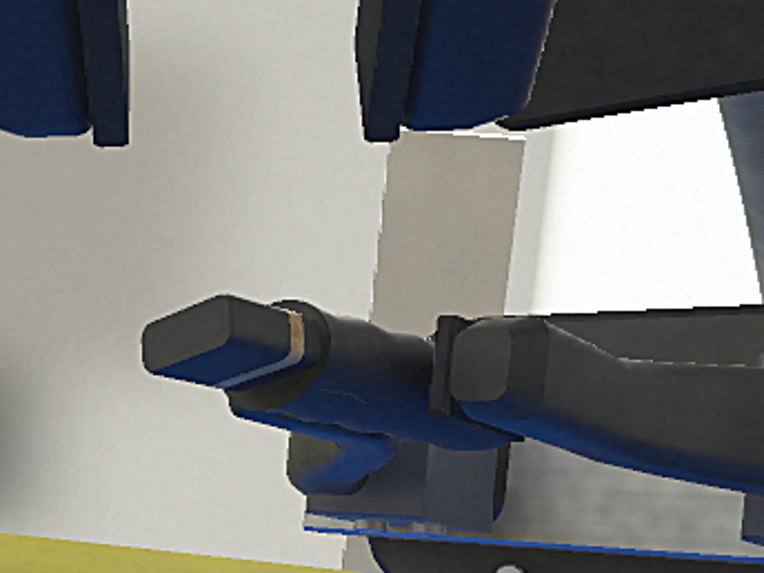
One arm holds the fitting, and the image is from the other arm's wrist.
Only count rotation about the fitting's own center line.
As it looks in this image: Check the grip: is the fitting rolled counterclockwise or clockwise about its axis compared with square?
Counterclockwise
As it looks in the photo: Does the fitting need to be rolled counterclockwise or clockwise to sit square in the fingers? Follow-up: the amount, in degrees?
Clockwise, 12.4°
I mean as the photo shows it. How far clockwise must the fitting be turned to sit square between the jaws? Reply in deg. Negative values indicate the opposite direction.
12.4
